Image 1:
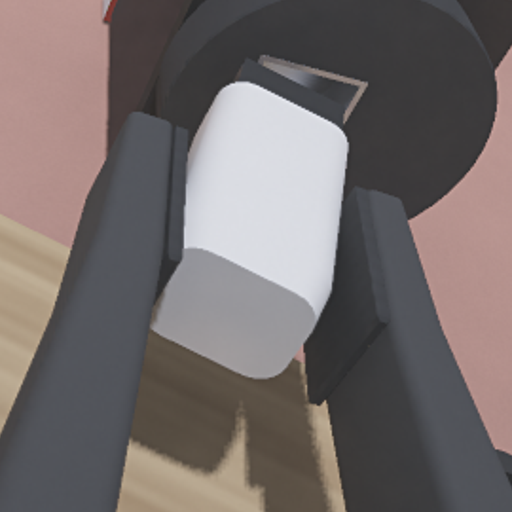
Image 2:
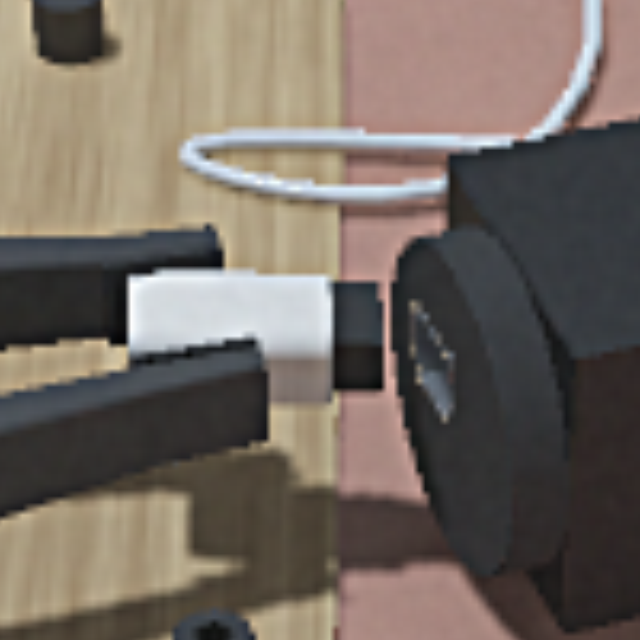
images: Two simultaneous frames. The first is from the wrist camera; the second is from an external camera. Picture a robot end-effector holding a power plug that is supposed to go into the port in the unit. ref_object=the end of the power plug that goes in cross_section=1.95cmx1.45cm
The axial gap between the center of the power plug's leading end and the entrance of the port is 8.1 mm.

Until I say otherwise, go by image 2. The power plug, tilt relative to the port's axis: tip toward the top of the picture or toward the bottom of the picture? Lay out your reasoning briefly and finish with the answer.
Tip at [382, 341]
30 mm back along its center line: [229, 340]
If it were straight, that would be at [237, 372]
The difference has a component of 33.5 px toward the top of the picture
At about 5.25 px/mm, that's 33.5 / 5.25 = 6.4 mm
Its rear end leans asin(6.4 / 30) = 12° that way, so its tip points toward the bottom of the picture
So: Down

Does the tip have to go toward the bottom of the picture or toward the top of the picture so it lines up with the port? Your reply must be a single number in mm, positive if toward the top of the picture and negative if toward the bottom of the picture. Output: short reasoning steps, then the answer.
Tip at [382, 341], port at [432, 365]
Gap along the axis ≈ 8.1 mm
Pushed straight in, it lands at [420, 333]
Its miss has a component of 33.5 px toward the top of the picture
Scale that way ≈ 5.18 px/mm
Offset = 33.5 / 5.18 = 6.5 mm
So: -6.5

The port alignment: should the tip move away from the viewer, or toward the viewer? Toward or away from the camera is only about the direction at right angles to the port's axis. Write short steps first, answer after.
Image 2: tip at [382, 341], port at [432, 365]
Image 1: tip at [278, 111], port at [296, 103]
Let g be the gap along the axis, d the offset away from image 2's camera, and s the offset downward in image 2
s ≈ -6.5 mm
In image 2 it looks 8.6 mm out along the axis: 0.96 g + 0.29 d = 8.6
In image 1 it looks -3.6 mm across the axis (right is positive): -1.0 d + 0.07 s = -3.6
Solving: g = 8.0 mm, d = 3.1 mm
So: Toward

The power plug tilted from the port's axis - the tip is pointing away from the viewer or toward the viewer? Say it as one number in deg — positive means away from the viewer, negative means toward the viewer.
-13

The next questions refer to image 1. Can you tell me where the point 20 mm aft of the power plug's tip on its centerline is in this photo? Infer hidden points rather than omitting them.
[261, 179]

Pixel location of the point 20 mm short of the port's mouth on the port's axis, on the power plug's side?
[315, 179]

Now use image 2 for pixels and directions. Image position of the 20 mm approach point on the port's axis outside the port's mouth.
[336, 385]

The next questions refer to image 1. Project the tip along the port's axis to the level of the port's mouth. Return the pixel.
[272, 83]
